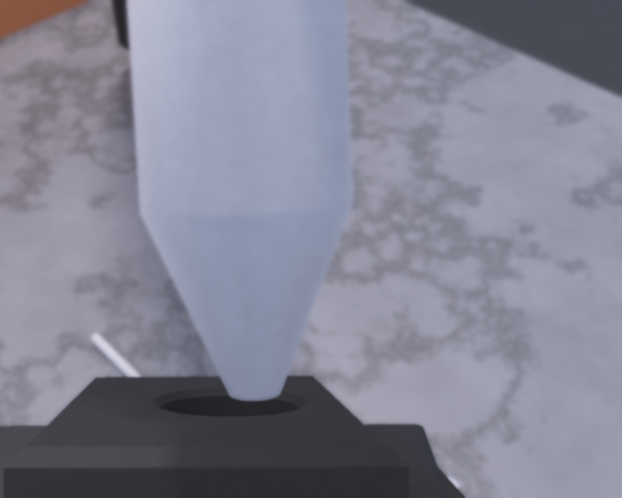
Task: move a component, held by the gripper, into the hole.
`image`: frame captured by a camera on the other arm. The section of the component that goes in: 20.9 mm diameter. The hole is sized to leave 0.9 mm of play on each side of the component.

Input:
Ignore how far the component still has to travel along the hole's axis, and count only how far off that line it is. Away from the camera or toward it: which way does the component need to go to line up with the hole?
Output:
away

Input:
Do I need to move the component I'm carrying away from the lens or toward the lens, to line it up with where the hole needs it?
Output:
I need to move it away from the lens.

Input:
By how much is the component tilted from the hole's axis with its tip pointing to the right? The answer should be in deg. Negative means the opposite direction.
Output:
2

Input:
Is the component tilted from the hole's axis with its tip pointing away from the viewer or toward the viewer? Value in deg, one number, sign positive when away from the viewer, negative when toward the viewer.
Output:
7

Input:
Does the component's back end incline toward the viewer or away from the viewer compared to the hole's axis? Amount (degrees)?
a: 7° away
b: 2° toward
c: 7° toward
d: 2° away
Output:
c

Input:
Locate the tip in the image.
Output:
[254, 392]

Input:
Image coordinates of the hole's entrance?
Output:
[229, 400]

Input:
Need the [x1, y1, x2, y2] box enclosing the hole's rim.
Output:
[159, 388, 300, 414]

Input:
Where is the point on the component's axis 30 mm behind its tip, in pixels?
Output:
[239, 93]

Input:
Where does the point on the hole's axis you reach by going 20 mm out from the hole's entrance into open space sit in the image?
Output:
[227, 277]

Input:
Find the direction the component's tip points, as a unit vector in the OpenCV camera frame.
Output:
[0.06, 1.00, 0.08]

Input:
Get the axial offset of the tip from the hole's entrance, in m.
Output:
0.0086 m

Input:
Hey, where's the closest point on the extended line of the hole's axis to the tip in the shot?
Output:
[228, 347]

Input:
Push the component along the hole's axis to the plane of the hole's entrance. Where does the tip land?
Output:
[255, 478]
